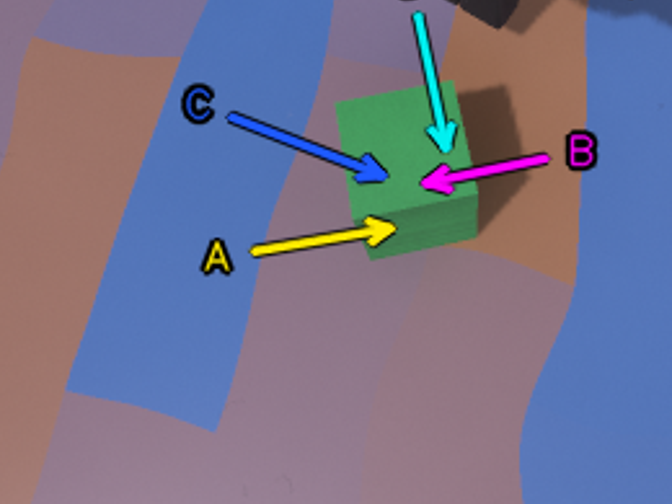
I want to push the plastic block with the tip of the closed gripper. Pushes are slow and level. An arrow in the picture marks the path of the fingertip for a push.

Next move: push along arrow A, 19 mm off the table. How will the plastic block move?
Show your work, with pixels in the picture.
The push goes from (254, 251) to (390, 228).
In the picture, it goes mostly right.
The center of mass is at (409, 174).
The push's line passes below the center of mass.
Pushing right, below the center of mass, turns it counterclockwise.
Answer: It slides, and turns counterclockwise by about 35° (seen from above).
